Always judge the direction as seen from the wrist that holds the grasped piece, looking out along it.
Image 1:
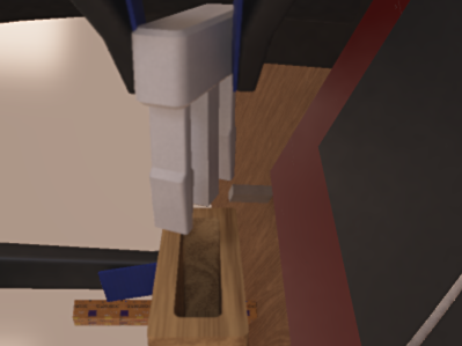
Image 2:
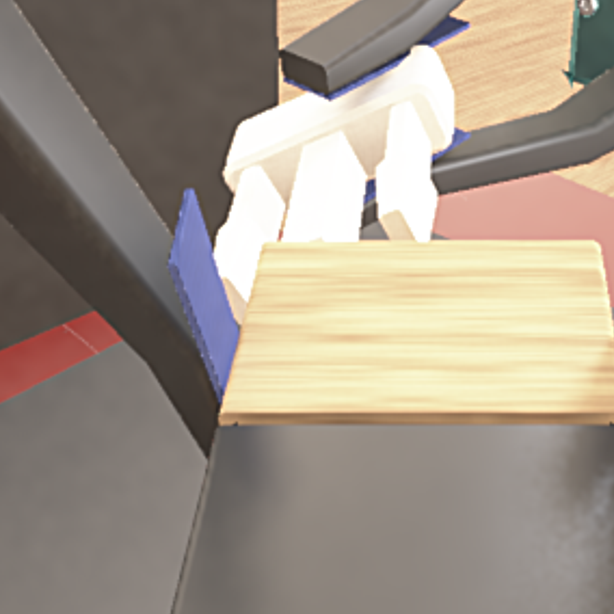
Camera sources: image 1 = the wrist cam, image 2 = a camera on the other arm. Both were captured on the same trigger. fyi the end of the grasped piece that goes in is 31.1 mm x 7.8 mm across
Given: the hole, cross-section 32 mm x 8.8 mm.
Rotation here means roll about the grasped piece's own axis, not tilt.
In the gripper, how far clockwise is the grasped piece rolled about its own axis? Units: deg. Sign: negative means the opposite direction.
23
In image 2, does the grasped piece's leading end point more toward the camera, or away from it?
Toward
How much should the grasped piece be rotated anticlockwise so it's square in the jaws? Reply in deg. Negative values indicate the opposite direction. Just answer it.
23
